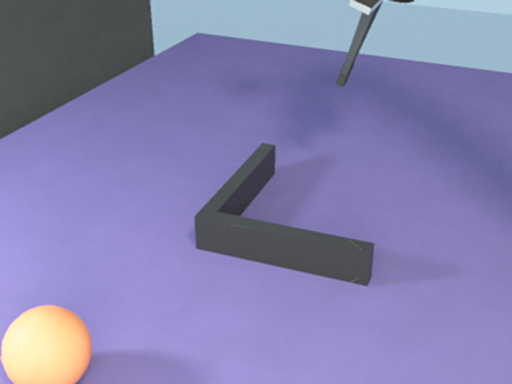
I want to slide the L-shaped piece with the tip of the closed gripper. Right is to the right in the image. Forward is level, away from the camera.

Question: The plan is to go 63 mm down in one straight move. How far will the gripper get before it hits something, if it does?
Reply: All the way
